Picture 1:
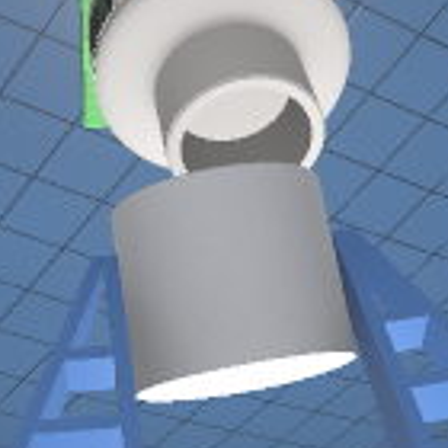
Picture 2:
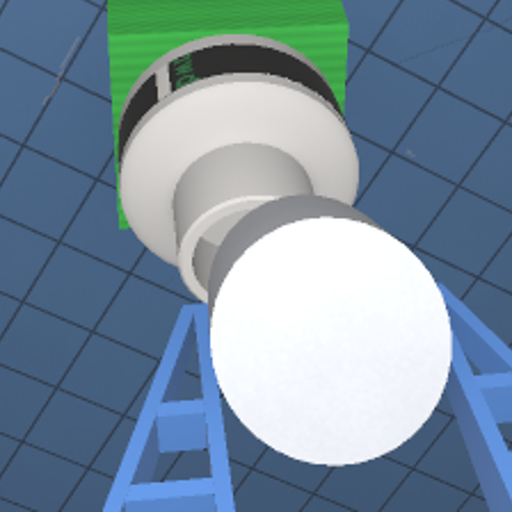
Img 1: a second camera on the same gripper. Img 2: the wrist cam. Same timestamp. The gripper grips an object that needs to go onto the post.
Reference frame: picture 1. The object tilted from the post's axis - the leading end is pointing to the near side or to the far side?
Near side
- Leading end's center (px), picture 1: [215, 200]
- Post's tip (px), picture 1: [247, 143]
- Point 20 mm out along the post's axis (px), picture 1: [273, 230]
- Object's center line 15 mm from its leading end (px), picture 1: [233, 299]
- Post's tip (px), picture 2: [254, 258]
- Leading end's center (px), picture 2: [306, 295]
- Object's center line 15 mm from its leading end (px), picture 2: [319, 318]
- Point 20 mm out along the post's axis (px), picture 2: [273, 352]
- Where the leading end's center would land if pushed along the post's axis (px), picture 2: [294, 248]
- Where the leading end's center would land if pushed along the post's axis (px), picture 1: [203, 155]
